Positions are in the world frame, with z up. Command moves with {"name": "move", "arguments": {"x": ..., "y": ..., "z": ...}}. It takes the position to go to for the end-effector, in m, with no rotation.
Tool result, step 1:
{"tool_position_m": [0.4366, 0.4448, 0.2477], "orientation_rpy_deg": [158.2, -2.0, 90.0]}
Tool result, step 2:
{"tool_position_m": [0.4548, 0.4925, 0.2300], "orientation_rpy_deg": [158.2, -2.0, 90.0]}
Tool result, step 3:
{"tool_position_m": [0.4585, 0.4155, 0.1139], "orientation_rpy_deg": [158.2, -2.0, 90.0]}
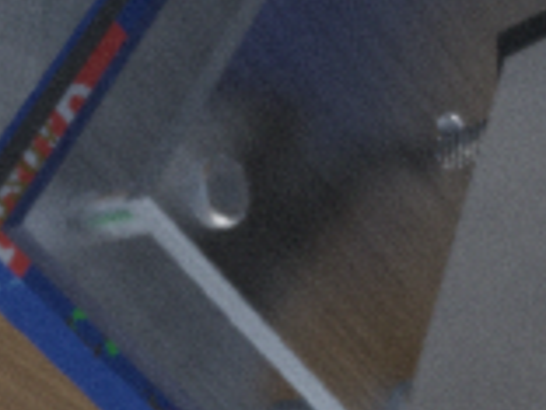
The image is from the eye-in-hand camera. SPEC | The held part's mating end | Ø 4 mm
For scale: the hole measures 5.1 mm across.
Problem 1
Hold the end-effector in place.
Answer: {"name": "move", "arguments": {"x": 0.4585, "y": 0.4155, "z": 0.1139}}
